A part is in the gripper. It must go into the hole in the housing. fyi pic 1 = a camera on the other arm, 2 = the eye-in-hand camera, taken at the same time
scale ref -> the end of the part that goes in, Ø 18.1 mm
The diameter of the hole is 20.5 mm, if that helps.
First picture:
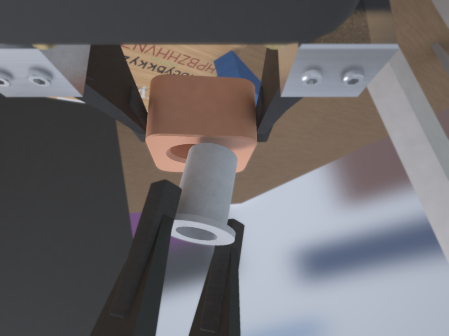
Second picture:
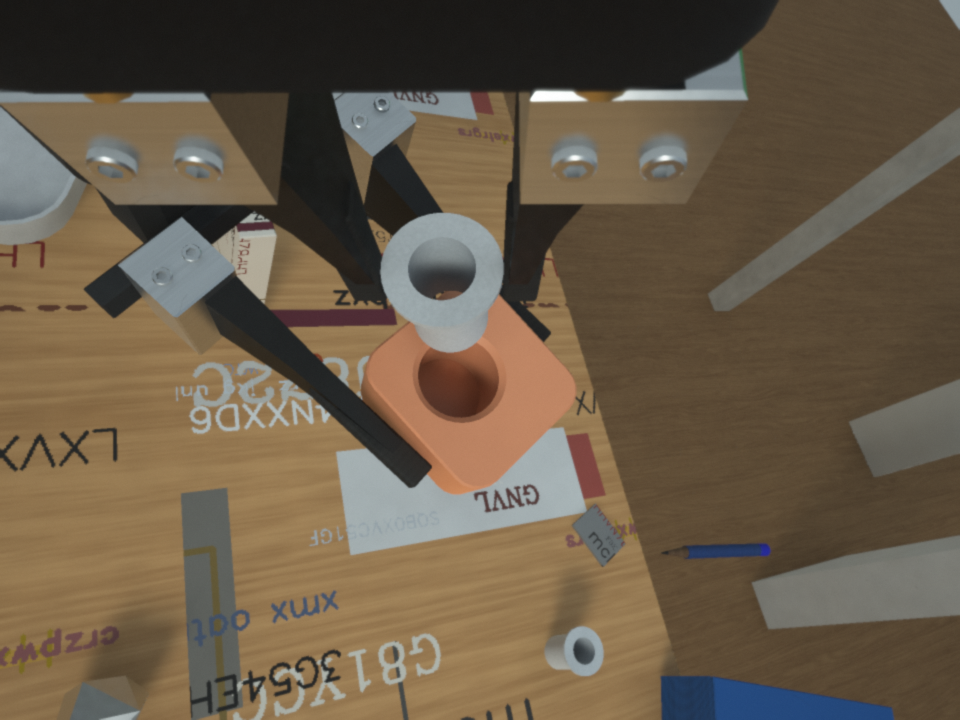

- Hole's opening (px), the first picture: [195, 154]
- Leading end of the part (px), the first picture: [213, 157]
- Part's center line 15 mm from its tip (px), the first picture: [205, 194]
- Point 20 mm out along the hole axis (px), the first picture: [194, 203]
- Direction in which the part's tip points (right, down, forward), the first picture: [0.16, -0.86, 0.47]
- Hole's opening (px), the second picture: [460, 375]
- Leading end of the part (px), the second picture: [450, 316]
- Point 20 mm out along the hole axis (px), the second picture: [479, 353]
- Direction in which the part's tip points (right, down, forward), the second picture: [0.01, 0.26, 0.96]
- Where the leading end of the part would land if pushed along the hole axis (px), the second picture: [446, 323]
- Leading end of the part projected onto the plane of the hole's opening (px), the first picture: [213, 144]
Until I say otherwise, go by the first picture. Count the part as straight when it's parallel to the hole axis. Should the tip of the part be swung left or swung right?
It should be swung left.
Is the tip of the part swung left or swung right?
It's swung right.
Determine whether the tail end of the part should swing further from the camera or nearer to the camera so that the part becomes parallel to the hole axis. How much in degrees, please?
Further, 10 deg
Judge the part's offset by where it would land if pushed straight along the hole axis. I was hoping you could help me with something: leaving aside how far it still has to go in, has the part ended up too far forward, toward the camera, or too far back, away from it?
forward
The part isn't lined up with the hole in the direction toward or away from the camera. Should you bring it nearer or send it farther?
Farther
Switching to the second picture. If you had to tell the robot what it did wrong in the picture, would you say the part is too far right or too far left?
I'd say it's too far left.
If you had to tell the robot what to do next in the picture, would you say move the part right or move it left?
I'd say move it right.
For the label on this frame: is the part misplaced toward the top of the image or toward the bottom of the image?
Top
